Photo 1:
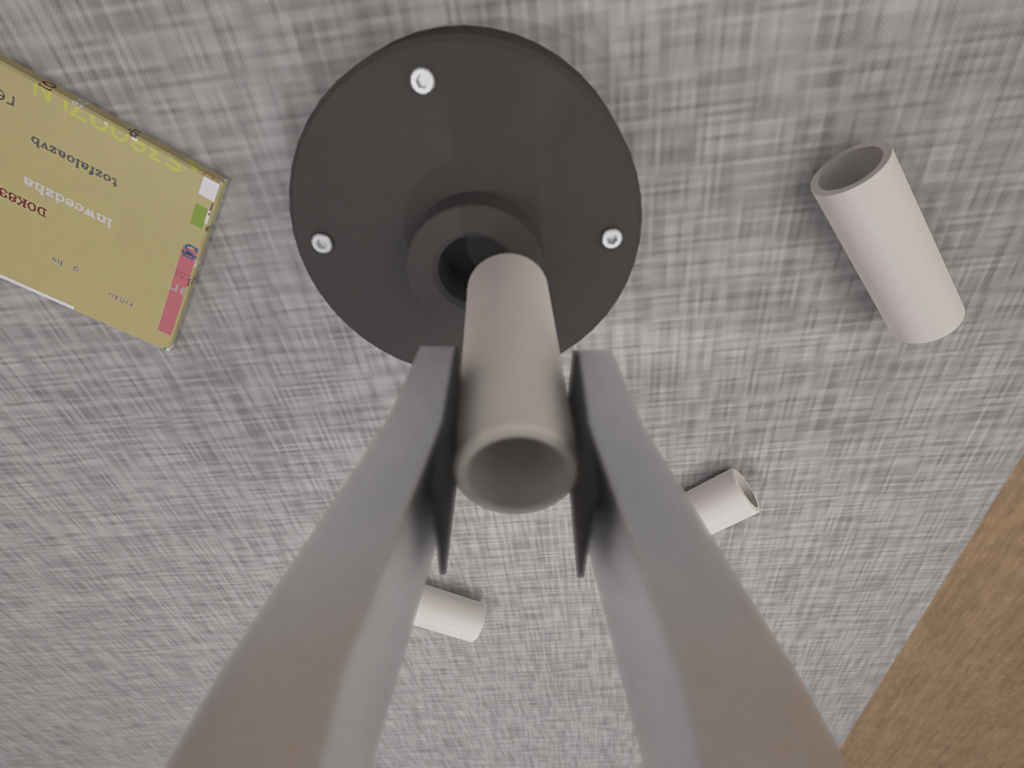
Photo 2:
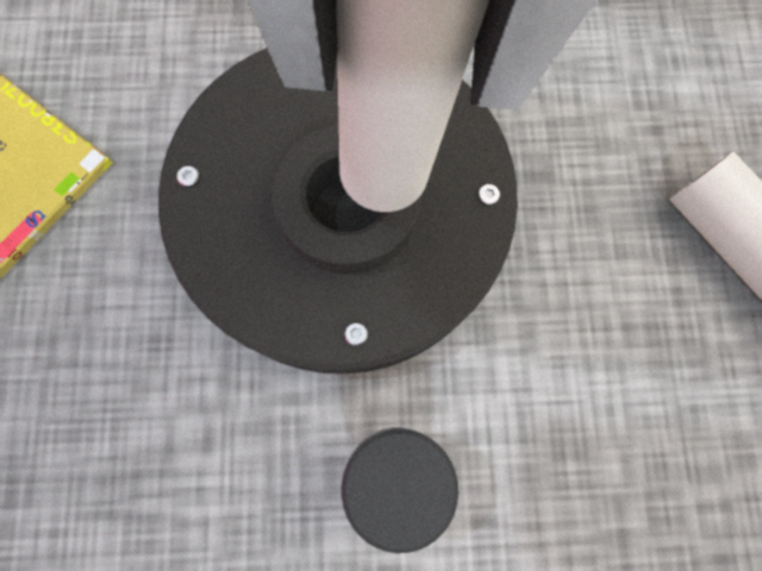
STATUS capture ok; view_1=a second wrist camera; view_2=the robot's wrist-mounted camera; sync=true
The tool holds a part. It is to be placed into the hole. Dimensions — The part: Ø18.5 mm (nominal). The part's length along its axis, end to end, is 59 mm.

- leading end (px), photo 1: x=507, y=291
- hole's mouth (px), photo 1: x=475, y=273
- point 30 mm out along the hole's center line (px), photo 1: x=465, y=340
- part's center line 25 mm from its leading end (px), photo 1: x=510, y=349
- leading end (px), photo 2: x=384, y=170
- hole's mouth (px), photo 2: x=346, y=191
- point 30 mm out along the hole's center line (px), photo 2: x=339, y=122
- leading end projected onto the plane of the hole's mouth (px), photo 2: x=383, y=190
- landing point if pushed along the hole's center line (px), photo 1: x=508, y=270

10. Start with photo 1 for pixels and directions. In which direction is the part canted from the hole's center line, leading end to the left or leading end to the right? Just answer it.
left

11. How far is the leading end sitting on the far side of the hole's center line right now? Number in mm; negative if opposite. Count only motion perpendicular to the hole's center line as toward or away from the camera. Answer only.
-2

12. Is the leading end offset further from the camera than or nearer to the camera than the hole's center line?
nearer

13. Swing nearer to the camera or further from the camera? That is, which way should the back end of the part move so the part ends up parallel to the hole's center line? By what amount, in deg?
2° further
